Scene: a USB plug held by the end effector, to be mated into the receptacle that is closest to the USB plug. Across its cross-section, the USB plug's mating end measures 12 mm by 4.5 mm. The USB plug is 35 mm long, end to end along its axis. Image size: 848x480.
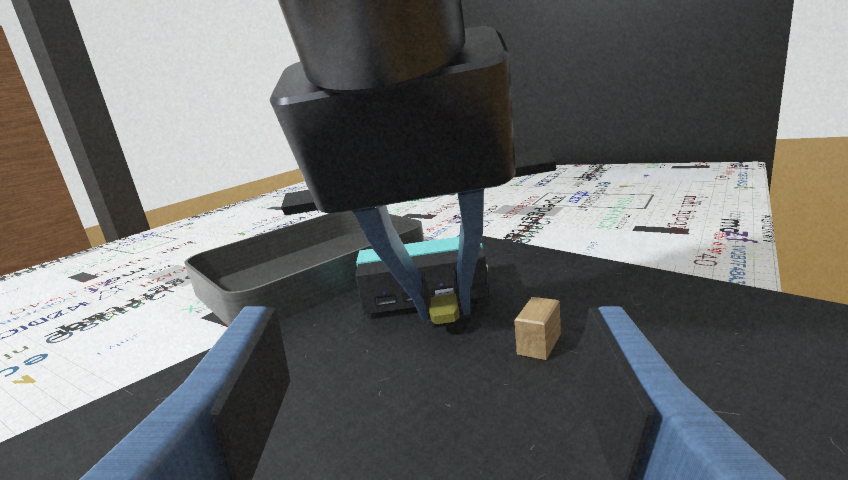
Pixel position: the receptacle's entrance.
(442, 291)
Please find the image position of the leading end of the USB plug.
(444, 292)
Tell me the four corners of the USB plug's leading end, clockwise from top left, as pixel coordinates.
(434, 290), (453, 287), (454, 293), (436, 296)
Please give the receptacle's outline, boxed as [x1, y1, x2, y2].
[432, 287, 452, 296]
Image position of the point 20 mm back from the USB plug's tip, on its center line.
(444, 306)
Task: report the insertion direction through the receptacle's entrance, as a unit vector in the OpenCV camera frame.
[-0.06, -0.33, 0.94]
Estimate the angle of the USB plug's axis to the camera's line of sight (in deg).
26
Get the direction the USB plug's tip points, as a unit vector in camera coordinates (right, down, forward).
[0.03, -0.34, 0.94]
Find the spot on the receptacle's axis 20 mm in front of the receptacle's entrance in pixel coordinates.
(444, 305)
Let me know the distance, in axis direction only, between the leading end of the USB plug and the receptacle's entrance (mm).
2.1
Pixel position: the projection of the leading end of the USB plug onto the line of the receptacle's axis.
(442, 293)
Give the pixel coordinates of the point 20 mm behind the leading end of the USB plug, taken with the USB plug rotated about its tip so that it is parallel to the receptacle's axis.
(447, 306)
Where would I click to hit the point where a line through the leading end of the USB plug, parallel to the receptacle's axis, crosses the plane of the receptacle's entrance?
(444, 290)
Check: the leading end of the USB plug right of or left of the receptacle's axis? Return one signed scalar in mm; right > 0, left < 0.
1.5
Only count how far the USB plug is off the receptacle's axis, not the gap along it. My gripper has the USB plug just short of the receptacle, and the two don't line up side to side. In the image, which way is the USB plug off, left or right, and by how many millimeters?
Right, 1.5 mm
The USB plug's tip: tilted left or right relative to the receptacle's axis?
right
